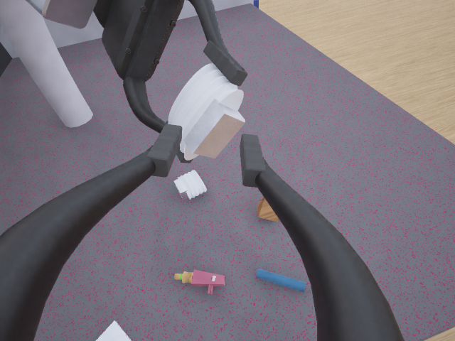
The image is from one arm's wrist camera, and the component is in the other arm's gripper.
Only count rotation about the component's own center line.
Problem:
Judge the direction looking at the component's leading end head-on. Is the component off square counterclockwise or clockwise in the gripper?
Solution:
Clockwise
